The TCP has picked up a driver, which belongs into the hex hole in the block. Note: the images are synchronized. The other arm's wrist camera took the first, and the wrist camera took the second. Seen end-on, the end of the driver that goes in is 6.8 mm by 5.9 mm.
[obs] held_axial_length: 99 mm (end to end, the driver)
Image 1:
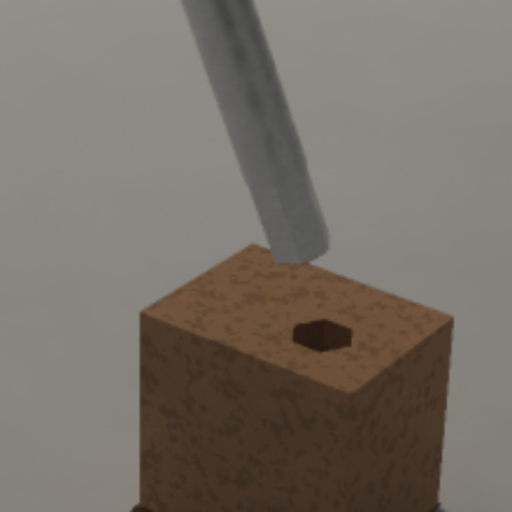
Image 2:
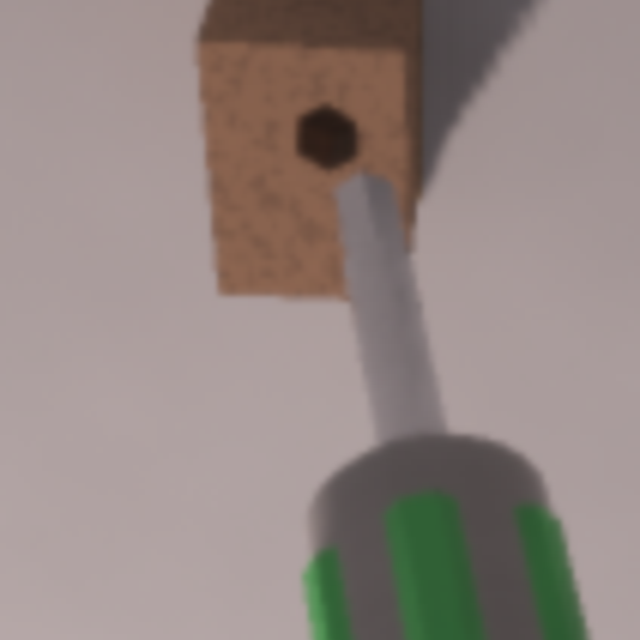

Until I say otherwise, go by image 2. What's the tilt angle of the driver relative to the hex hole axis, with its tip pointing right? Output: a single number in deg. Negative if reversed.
-14

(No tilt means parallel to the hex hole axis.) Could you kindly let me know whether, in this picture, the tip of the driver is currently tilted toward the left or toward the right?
The tip is tilted toward the left.

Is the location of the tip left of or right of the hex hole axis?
Right

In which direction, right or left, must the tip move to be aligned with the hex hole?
Left

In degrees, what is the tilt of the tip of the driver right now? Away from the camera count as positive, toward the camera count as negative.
-12°

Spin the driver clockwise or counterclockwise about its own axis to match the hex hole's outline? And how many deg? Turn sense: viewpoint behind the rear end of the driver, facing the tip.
Clockwise, 3 degrees
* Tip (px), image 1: [303, 251]
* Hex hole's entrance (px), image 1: [322, 335]
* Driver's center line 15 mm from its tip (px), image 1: [261, 130]
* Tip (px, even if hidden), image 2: [364, 195]
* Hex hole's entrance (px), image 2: [326, 137]
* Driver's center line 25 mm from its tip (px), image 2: [400, 380]
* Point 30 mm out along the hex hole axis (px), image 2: [299, 281]
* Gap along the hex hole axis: 13 mm
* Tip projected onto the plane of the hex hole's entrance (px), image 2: [372, 138]
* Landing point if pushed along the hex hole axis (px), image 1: [299, 353]
